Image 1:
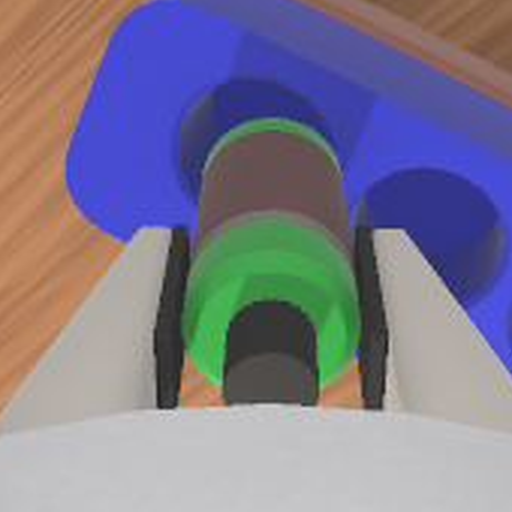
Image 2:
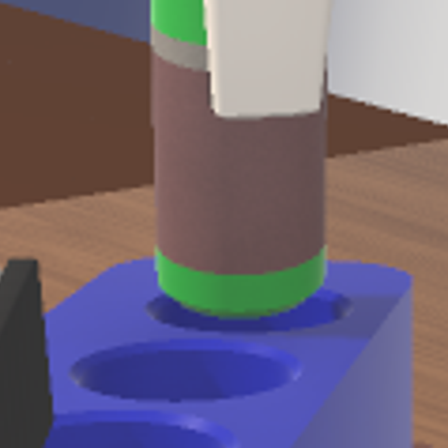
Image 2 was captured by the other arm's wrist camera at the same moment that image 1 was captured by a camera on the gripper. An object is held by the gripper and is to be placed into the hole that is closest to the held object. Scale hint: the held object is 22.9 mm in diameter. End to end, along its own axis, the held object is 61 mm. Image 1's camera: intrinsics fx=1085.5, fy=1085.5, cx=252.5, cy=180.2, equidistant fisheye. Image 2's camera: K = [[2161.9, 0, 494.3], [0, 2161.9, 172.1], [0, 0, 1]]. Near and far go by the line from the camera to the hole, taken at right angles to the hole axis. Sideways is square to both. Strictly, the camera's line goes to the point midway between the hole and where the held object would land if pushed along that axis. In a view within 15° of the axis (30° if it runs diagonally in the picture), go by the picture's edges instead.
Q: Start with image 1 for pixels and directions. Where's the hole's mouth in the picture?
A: x=252, y=157
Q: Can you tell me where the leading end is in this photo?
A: x=272, y=177
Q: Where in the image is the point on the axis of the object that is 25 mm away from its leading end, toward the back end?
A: x=271, y=248
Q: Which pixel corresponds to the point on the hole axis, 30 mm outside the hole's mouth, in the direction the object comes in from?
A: x=206, y=231
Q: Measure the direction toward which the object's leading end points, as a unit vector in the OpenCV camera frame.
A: [0.02, -0.42, 0.91]
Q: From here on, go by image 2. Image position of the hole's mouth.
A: x=249, y=306
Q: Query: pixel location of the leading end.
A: x=241, y=288
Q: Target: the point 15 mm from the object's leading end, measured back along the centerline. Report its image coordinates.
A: x=240, y=187
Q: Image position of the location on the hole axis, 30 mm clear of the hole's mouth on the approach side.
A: x=248, y=94
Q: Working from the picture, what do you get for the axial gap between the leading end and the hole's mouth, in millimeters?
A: 3.7 mm
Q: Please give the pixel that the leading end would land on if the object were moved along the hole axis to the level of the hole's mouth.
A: x=241, y=314
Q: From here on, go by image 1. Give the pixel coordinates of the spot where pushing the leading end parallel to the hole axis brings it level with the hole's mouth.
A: x=276, y=169
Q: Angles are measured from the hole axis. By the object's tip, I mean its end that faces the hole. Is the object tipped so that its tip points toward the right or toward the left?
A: Its tip points toward the left.
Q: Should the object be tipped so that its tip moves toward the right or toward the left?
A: Its tip should move toward the right.
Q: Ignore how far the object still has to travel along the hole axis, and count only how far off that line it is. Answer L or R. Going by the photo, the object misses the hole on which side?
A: R
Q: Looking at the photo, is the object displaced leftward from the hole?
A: No
